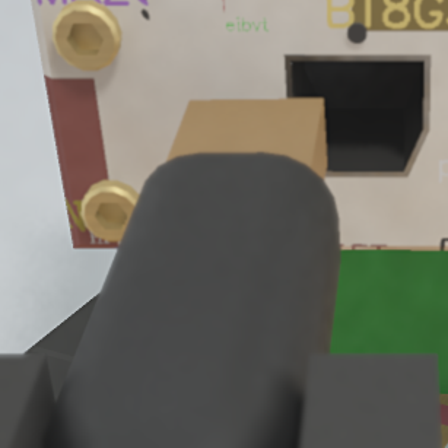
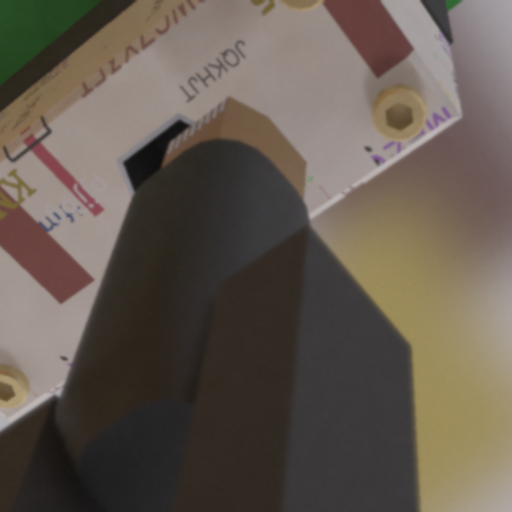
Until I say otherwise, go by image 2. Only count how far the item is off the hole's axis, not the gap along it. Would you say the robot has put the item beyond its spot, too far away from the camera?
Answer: No
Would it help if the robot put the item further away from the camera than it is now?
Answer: Yes
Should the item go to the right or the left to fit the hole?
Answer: It should go to the left.
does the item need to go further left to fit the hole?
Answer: yes
